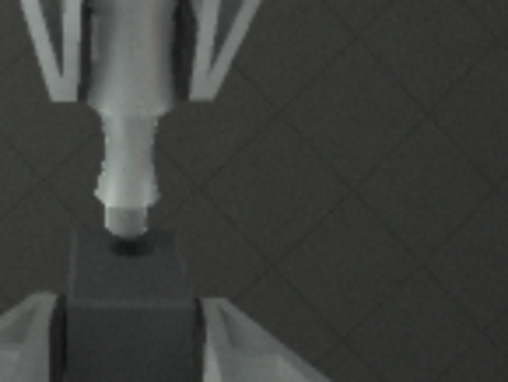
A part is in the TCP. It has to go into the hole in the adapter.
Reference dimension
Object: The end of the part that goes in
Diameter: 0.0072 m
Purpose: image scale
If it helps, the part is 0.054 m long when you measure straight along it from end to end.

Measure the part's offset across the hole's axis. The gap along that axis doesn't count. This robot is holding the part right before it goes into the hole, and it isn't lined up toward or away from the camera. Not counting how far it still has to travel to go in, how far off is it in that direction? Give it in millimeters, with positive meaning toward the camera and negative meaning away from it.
-5 mm

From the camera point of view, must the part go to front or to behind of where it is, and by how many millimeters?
To front, 5 mm

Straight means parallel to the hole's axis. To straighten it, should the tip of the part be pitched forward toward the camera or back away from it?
The tip should be pitched forward toward the camera.

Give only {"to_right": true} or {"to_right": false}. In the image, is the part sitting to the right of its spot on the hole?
{"to_right": false}

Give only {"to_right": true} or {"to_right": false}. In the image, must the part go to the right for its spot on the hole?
{"to_right": true}

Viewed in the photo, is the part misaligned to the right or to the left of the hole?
Left
